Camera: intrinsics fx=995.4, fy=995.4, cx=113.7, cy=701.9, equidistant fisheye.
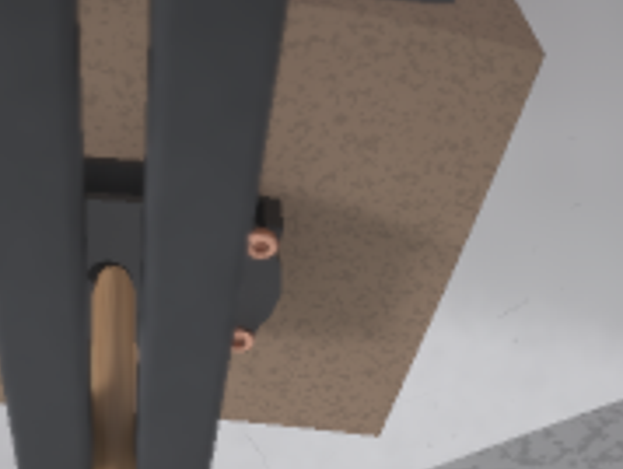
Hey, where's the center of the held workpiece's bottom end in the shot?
(114, 275)
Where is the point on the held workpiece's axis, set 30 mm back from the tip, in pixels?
(114, 445)
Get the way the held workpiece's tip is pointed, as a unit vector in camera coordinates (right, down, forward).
[0.00, -0.96, 0.29]
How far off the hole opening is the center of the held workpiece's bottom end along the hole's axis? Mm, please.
14.9 mm
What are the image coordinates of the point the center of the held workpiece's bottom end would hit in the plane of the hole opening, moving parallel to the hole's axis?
(118, 214)
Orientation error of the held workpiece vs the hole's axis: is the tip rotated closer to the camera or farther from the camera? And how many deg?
closer, 6.3°
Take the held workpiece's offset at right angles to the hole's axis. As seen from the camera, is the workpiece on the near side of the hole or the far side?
near
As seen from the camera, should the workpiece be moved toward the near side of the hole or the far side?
far
